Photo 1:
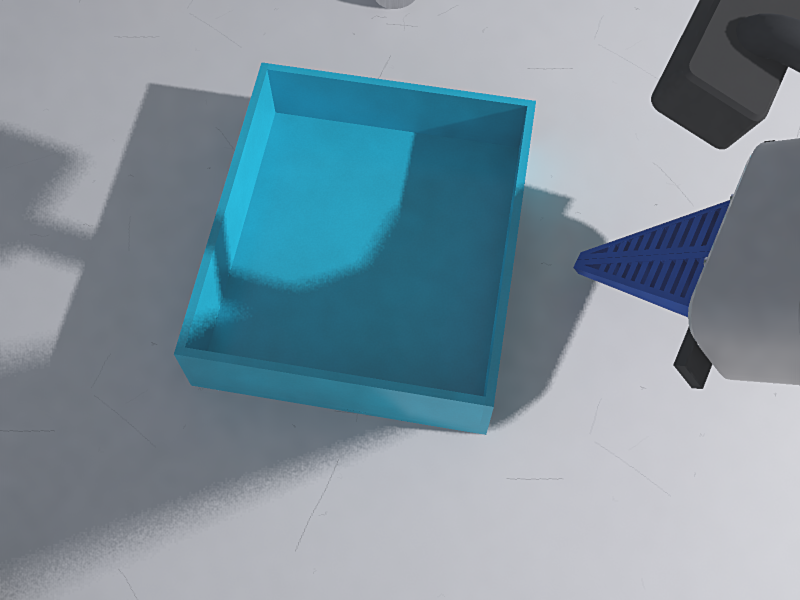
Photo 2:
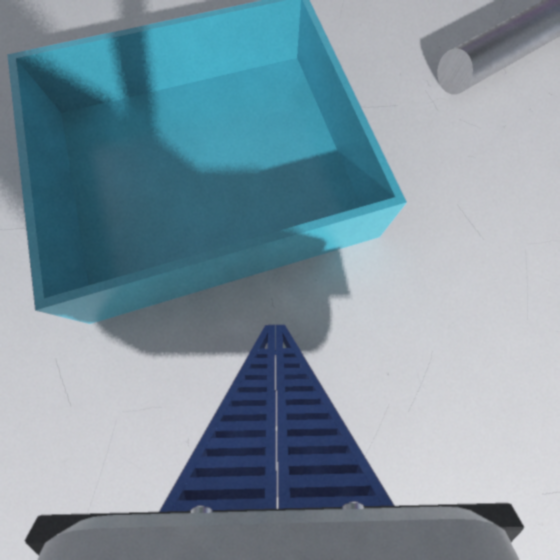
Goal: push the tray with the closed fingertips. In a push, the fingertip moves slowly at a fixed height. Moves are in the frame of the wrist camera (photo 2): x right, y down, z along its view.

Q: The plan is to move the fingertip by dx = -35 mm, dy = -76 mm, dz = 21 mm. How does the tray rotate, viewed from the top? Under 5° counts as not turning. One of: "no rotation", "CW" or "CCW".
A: no rotation
